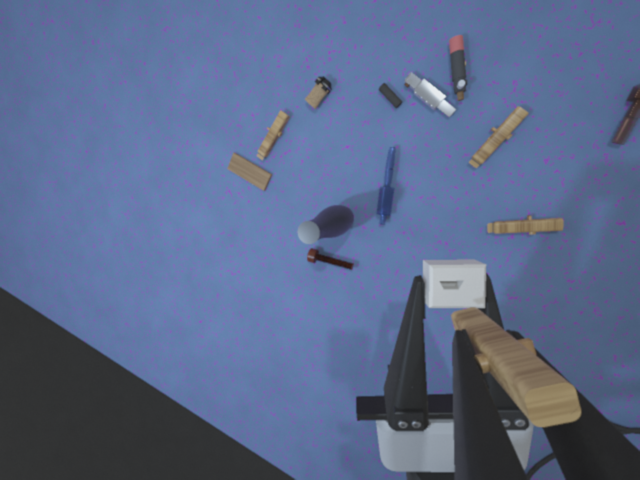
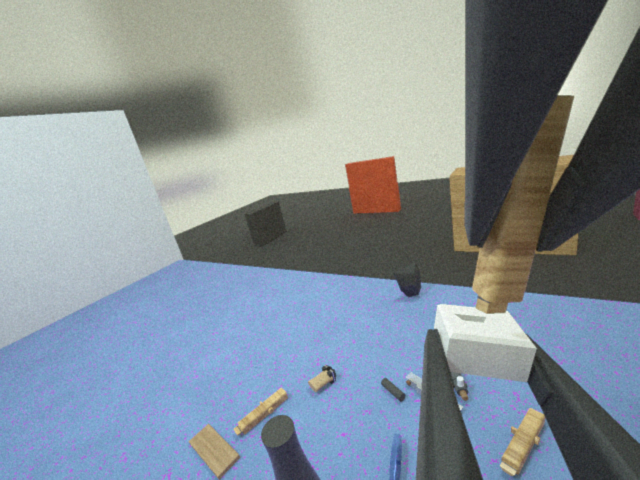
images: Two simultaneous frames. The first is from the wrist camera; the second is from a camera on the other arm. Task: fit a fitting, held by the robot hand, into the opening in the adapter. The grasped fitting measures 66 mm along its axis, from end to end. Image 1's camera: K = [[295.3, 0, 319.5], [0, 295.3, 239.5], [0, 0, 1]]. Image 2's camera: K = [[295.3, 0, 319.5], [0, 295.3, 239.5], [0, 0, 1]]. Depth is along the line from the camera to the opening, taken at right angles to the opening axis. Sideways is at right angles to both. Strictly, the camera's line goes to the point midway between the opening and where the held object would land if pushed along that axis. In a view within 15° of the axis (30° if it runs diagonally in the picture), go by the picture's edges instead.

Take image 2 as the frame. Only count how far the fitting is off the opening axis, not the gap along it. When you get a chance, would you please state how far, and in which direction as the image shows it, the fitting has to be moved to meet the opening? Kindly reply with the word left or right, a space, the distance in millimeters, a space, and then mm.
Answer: left 6.0 mm
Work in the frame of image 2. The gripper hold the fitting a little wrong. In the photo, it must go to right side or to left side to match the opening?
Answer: Left side
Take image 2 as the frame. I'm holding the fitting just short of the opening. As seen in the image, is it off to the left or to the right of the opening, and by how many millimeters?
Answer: To the right, 6.0 mm
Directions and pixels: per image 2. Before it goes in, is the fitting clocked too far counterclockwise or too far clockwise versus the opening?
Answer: counterclockwise
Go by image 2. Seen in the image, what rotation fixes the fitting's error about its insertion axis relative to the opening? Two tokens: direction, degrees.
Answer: clockwise 15.8
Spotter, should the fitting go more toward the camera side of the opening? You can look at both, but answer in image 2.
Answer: No
